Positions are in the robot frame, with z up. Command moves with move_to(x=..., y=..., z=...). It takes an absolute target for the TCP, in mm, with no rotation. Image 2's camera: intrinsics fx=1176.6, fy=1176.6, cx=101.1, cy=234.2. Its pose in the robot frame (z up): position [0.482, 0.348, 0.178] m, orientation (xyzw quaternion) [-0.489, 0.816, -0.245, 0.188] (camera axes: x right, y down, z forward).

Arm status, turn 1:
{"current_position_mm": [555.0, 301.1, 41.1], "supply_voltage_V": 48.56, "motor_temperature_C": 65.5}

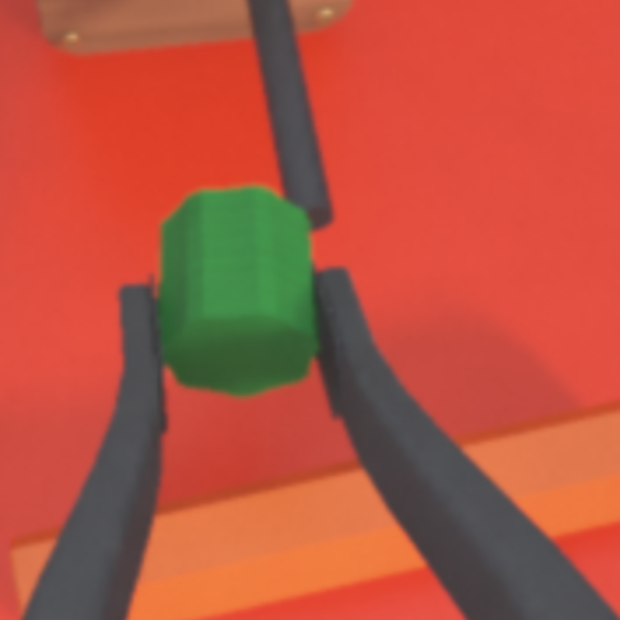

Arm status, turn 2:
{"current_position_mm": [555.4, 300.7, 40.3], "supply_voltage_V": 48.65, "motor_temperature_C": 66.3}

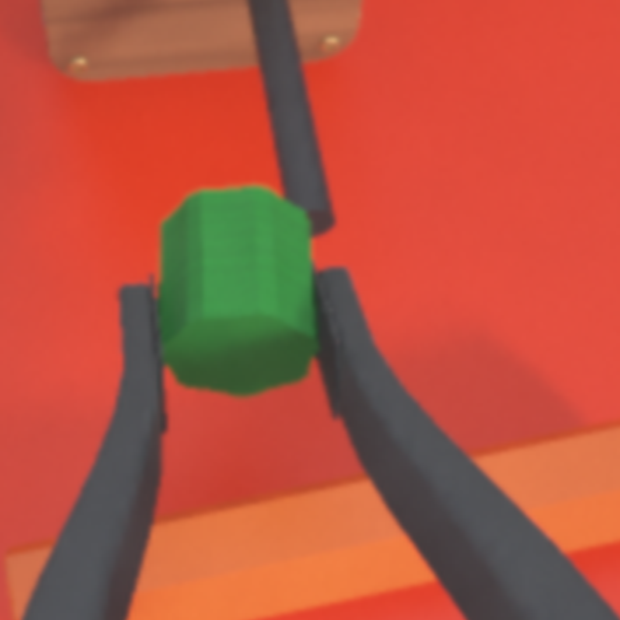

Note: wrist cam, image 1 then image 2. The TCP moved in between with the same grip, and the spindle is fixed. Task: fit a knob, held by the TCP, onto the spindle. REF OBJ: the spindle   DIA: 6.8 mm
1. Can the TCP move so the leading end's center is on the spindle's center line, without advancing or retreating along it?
move_to(x=550.8, y=290.3, z=38.4)
